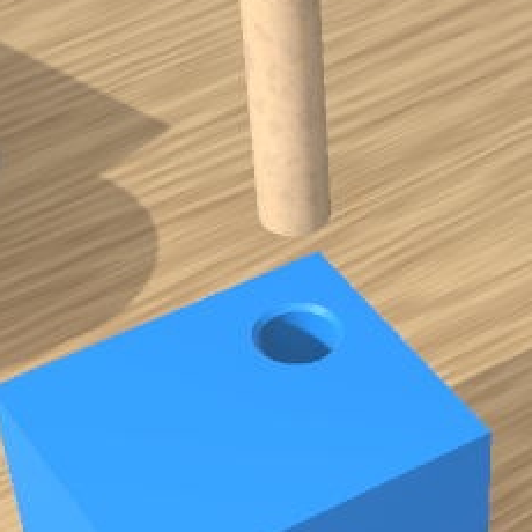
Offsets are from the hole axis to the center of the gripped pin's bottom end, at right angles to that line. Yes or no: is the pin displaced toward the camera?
No
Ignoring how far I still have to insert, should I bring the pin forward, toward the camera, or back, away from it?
I should bring it forward.
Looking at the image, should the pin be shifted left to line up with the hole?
Yes
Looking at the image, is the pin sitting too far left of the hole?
No
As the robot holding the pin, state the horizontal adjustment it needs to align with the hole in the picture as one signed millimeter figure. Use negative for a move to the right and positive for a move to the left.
+0.8 mm
